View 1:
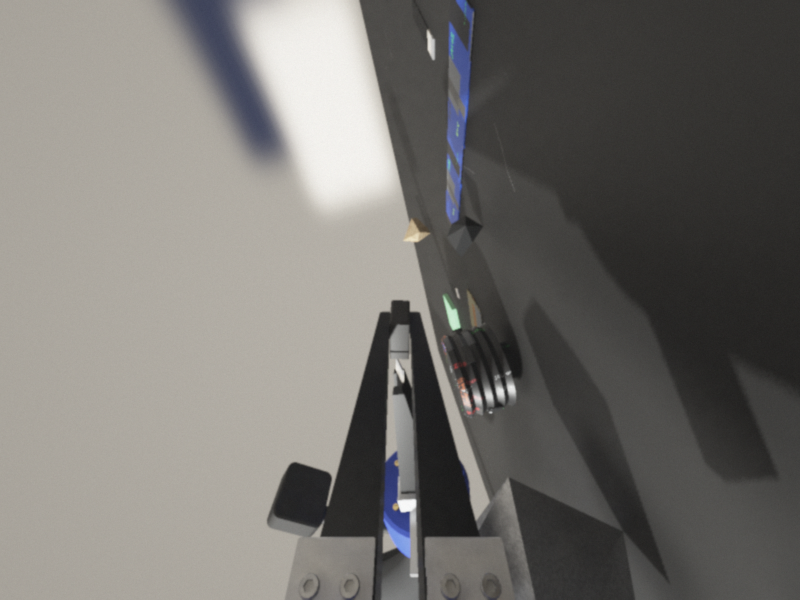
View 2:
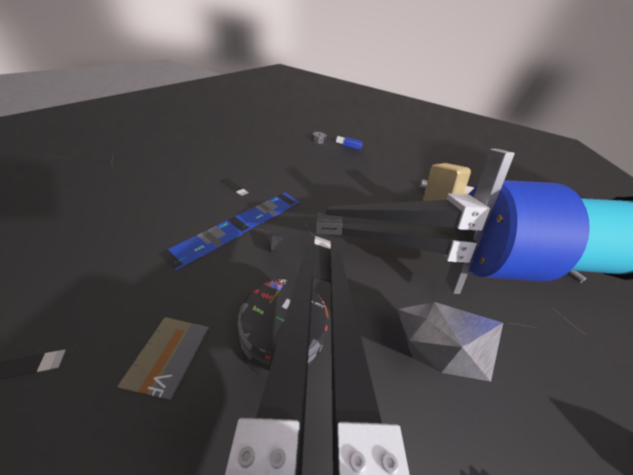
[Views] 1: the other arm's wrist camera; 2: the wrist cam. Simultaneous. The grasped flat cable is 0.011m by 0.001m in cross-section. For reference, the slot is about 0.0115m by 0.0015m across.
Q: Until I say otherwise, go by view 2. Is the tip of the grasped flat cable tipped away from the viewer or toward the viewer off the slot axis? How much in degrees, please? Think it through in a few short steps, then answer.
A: If it were straight, the grasped flat cable would be seen about 28° from end-on
It's seen about 28° from end-on
Its rear end leans 28 - 28 = 0°
Final answer: 0 degrees

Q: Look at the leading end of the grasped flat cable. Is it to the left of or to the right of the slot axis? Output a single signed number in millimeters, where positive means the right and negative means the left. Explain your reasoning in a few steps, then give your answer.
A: Tip at [322, 239], slot at [328, 229]
Gap along the axis ≈ 17.4 mm
Pushed straight in, it lands at [323, 228]
Its miss has a component of 5.4 px to the left
Scale that way ≈ 1.33 px/mm
Offset = 5.4 / 1.33 = 4.1 mm
Final answer: -4.1

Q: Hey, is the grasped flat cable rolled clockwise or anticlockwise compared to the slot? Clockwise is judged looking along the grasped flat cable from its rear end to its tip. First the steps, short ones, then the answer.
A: Across its tip, its midline runs from [315, 236] to [329, 241]
Matched to the slot, that would run from [314, 239] to [330, 239]
So it's rolled about 21° clockwise
Final answer: Clockwise

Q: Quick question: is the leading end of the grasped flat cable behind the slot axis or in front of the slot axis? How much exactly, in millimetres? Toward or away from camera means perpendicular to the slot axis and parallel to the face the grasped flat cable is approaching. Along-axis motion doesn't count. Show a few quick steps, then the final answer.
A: View 2: tip at [322, 239], slot at [328, 229]
View 1: tip at [399, 363], slot at [400, 346]
Let g be the gap along the axis, d the offset away from view 2's camera, and s the offset to the right in view 2
s ≈ -4.0 mm
In view 2 it looks 7.2 mm out along the axis: 0.43 g + 0.9 d + 0.02 s = 7.2
In view 1 it looks 10.0 mm out along the axis: 0.73 g + 0.68 s = 10.0
Solving: g = 17.4 mm, d = -0.2 mm
Final answer: 0.2 mm in front

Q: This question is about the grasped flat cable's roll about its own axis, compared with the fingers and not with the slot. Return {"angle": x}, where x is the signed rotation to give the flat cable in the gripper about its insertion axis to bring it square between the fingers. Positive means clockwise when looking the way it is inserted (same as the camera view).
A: {"angle": -21}

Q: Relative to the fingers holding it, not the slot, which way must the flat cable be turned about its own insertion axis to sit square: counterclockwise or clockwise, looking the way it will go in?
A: Counterclockwise

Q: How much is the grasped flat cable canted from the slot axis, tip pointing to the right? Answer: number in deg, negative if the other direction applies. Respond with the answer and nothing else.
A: -2

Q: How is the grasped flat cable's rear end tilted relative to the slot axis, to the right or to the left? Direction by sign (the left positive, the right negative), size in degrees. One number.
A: -2
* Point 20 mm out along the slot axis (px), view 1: [400, 372]
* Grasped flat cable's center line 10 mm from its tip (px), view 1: [399, 376]
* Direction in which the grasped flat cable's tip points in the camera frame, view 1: [-0.01, -0.84, -0.54]
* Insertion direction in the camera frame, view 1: [0.00, -0.82, -0.57]
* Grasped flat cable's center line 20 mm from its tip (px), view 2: [322, 254]
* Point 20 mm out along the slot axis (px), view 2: [328, 241]
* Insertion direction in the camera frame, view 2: [0.06, -0.46, 0.89]
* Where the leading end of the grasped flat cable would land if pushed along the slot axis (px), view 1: [399, 341]
